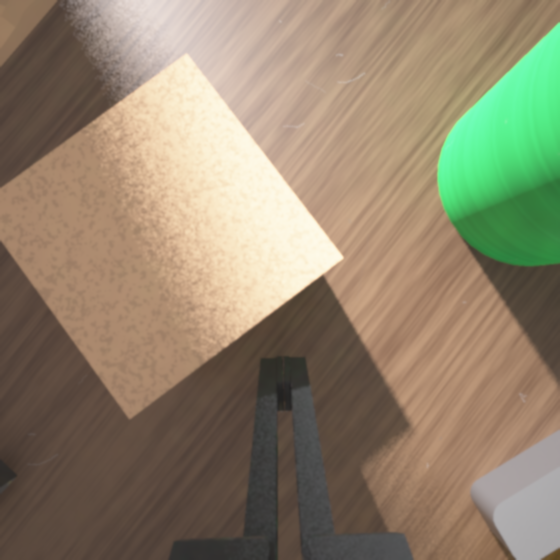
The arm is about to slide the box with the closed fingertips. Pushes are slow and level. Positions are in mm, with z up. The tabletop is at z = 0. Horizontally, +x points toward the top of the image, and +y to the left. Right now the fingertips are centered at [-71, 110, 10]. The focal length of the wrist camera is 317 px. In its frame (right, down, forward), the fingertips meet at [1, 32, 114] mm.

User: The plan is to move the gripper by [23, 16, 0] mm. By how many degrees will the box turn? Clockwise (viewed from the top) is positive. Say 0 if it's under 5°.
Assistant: 0

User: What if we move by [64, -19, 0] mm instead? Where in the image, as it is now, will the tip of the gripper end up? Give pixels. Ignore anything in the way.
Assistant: [333, 192]
